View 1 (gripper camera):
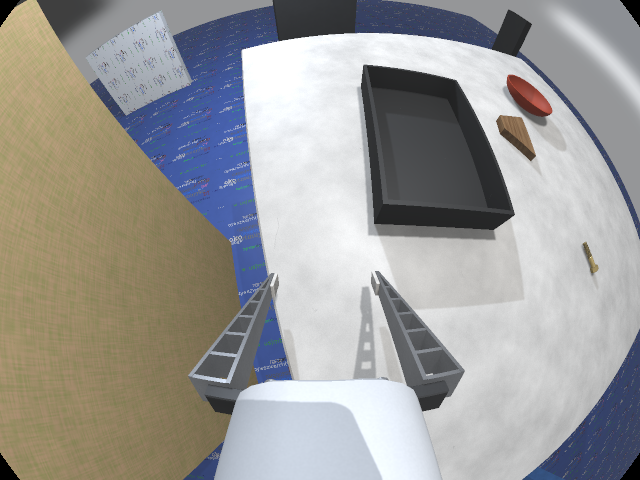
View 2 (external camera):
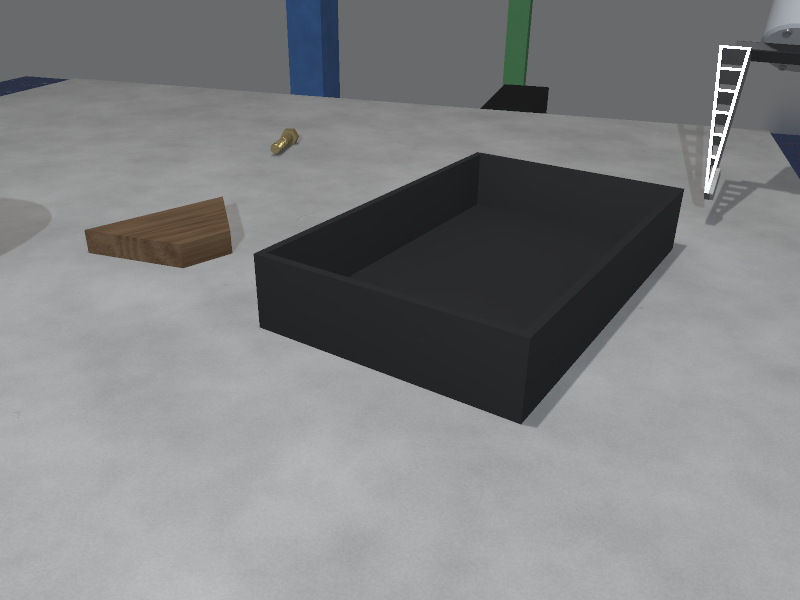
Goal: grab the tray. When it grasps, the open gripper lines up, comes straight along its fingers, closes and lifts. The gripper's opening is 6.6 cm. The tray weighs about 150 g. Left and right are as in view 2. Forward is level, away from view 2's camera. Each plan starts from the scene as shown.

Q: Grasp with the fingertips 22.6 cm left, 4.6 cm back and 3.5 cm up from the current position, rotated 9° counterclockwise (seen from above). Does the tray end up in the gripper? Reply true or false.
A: false

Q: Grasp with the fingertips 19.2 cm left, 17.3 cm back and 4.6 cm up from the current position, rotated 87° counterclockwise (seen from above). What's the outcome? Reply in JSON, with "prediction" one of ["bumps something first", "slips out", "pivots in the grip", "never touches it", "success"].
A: {"prediction": "never touches it"}

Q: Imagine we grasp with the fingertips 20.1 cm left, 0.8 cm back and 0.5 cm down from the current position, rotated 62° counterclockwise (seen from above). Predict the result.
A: A finger hits the tray on the way in.

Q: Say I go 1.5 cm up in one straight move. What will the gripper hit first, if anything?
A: Nothing

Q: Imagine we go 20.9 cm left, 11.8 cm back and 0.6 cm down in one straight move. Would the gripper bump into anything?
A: Yes.

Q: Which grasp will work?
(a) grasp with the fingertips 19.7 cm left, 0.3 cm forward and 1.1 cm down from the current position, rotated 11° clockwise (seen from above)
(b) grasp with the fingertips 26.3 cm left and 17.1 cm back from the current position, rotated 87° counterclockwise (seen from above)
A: (a)

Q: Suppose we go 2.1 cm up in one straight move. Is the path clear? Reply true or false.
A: true

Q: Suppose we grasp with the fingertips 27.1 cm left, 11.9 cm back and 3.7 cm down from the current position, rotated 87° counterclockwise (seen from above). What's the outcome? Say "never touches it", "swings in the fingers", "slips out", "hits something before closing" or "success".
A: hits something before closing
